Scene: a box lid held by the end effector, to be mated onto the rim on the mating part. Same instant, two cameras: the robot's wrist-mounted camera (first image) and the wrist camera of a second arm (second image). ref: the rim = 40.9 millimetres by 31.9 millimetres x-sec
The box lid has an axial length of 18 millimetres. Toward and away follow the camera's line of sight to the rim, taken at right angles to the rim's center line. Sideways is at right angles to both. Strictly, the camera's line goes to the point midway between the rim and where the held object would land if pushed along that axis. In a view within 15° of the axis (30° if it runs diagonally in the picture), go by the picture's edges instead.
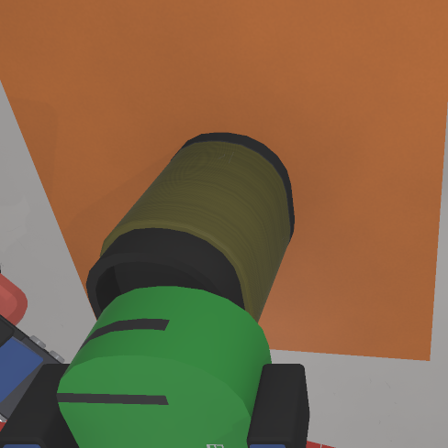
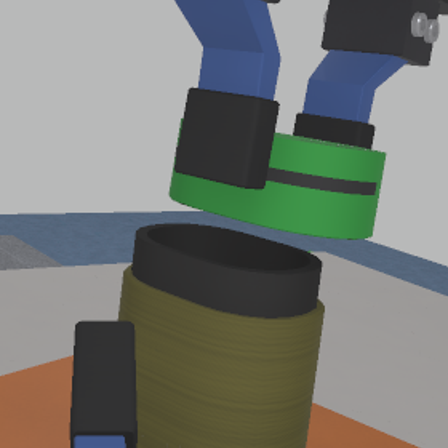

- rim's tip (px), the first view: (163,323)
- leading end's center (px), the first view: (191,362)
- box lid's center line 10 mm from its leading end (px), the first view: (176,400)
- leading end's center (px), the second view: (266,215)
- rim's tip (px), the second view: (226,245)
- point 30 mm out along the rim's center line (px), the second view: (243,109)
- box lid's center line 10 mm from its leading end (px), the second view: (274,170)
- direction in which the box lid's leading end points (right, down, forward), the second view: [-0.16, 0.99, 0.03]
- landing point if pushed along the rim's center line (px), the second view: (262,246)
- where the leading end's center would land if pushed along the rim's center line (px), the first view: (202,338)
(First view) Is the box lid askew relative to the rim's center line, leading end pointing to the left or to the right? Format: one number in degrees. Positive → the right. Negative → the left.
-3
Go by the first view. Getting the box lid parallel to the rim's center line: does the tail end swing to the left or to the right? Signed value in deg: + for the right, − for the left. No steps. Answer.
-3
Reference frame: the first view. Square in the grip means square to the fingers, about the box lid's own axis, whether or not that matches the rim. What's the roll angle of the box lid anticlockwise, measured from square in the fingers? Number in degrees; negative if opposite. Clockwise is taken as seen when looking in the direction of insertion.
0
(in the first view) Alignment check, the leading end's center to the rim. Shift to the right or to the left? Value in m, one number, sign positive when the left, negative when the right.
+0.009
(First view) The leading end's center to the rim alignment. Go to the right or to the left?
left
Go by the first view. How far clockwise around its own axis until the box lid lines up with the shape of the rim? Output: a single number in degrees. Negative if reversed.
0
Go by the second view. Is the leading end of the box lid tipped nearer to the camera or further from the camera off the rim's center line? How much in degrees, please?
3° nearer
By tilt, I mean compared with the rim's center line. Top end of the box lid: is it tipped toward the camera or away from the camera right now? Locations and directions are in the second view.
away
